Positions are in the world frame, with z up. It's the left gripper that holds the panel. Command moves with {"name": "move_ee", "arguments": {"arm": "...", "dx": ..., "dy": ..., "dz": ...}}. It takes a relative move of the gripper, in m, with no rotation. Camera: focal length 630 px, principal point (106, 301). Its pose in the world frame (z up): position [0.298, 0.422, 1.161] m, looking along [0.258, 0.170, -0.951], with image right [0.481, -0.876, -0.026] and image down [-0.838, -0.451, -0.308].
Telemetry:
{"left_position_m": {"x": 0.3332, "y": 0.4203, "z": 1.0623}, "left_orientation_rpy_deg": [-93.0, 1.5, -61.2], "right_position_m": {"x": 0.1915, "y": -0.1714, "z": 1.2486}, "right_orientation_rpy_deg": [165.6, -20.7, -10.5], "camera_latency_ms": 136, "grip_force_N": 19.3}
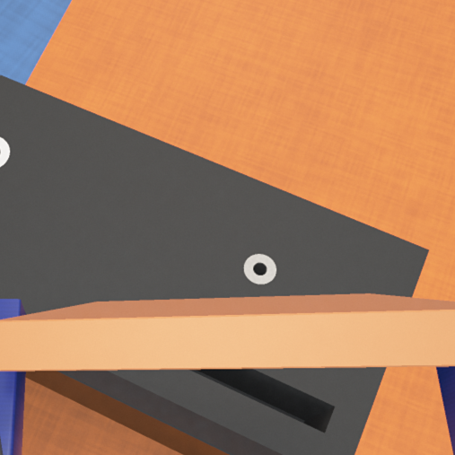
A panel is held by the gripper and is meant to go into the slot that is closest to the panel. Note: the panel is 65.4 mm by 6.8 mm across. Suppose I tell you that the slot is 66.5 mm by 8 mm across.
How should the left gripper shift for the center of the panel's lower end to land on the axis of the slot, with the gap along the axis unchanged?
{"name": "move_ee", "arguments": {"arm": "left", "dx": -0.0073, "dy": -0.0042, "dz": 0.0000}}

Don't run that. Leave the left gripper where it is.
{"name": "move_ee", "arguments": {"arm": "left", "dx": 0.0000, "dy": 0.0000, "dz": 0.0000}}

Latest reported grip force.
19.3 N
